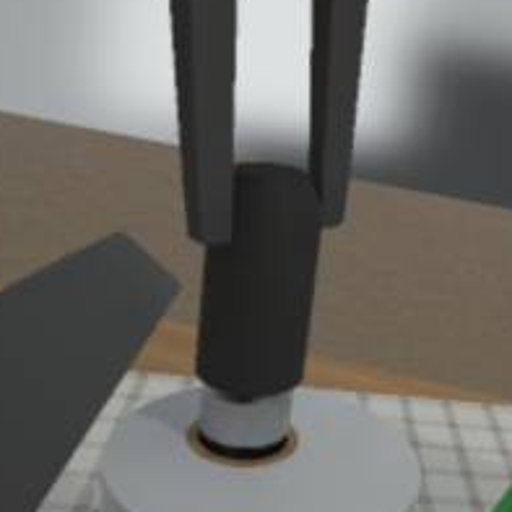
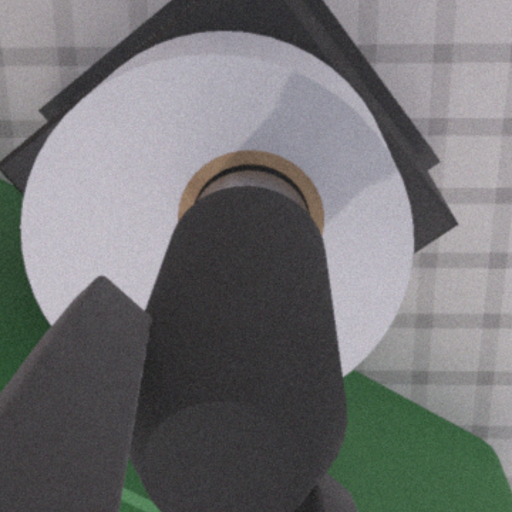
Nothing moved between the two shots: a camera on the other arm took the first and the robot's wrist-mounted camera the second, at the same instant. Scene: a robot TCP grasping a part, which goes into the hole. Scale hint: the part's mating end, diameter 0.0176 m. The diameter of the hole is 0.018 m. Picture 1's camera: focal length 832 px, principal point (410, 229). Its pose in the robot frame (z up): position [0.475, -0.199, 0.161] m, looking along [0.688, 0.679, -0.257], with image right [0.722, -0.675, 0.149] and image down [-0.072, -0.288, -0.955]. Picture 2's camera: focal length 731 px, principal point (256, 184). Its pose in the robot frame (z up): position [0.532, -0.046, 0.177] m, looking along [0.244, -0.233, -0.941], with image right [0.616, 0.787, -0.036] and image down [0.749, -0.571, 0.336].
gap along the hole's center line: 0.0002 m
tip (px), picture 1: (243, 435)
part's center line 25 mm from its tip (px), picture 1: (255, 318)
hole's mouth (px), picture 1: (243, 436)
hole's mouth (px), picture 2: (250, 220)
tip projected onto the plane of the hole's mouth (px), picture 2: (251, 220)
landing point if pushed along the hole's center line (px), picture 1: (243, 436)
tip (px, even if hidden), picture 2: (251, 220)
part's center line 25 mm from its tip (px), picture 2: (242, 300)

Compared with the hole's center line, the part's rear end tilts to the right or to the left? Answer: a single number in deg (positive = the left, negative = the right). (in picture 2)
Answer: 0
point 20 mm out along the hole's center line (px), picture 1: (253, 344)
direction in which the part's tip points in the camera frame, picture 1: [-0.14, 0.96, 0.25]

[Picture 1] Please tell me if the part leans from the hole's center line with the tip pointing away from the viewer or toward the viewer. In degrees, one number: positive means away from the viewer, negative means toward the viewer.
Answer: 0

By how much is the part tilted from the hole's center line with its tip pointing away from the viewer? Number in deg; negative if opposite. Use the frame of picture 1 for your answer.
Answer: 0
